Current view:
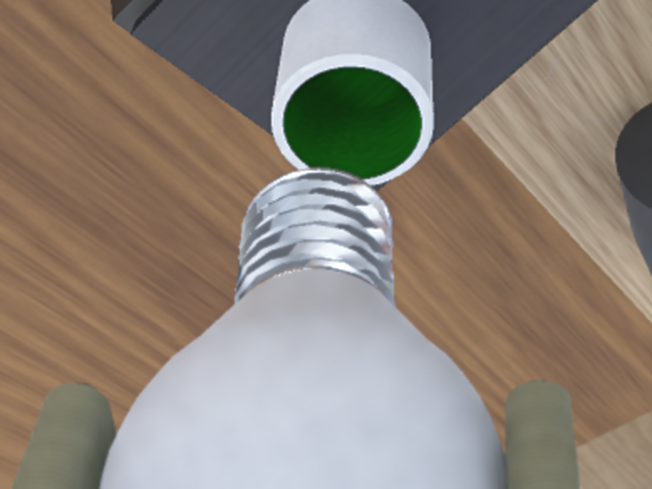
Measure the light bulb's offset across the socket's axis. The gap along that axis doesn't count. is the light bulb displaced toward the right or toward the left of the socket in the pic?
toward the left
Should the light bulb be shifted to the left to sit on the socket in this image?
No
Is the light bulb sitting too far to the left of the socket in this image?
Yes
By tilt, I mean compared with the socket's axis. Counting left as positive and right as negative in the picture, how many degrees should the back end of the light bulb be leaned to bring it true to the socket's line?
2°
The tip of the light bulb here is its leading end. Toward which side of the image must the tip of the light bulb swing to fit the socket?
Right
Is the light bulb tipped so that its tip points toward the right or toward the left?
Its tip points toward the left.
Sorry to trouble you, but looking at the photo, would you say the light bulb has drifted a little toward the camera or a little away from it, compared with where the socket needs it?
toward
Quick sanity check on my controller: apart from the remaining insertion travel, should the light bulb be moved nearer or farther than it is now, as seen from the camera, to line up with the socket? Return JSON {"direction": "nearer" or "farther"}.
{"direction": "farther"}
